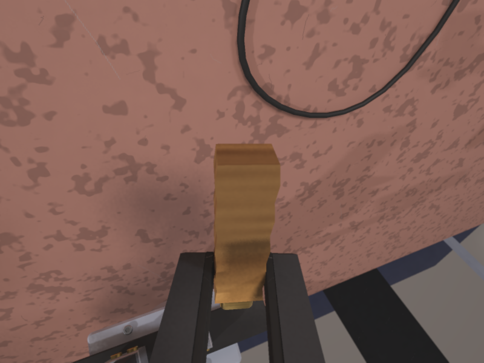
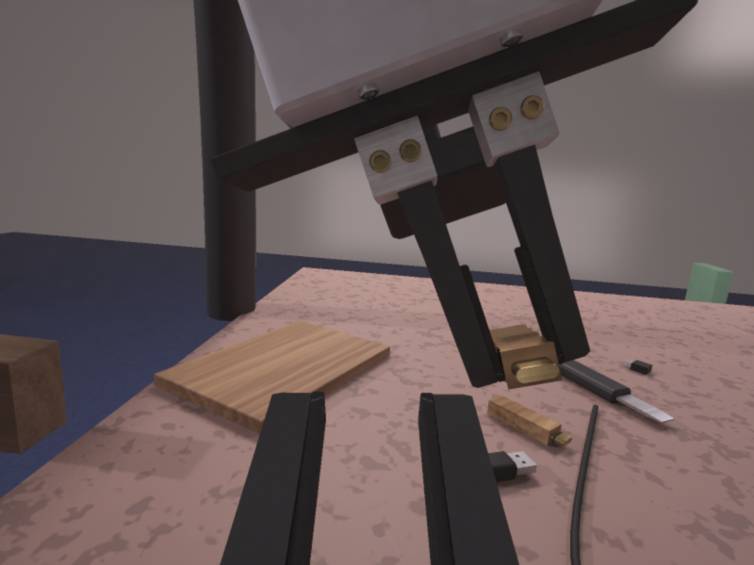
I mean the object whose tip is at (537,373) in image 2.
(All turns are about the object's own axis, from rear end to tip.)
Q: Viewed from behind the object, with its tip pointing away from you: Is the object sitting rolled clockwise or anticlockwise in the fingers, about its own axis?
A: Anticlockwise
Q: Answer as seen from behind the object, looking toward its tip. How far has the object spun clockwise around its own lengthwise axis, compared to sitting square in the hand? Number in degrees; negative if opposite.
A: -6
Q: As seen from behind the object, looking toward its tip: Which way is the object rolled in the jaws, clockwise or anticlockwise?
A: Anticlockwise
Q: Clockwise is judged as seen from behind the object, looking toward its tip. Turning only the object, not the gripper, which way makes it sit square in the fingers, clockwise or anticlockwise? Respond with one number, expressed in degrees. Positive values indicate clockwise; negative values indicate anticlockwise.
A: 6
